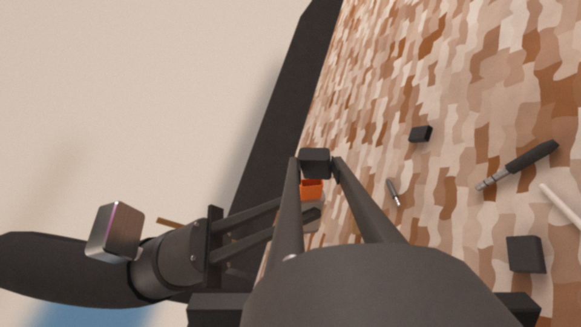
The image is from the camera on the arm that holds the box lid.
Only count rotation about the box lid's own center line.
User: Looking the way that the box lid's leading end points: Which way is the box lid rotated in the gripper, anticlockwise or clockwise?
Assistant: clockwise
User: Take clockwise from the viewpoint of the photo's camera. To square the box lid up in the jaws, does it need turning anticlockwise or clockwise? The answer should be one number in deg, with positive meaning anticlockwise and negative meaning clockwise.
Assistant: 8.7
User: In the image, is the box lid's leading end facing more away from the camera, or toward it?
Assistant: away
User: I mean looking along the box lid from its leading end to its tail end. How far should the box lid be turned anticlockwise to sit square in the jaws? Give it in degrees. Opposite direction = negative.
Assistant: -8.7
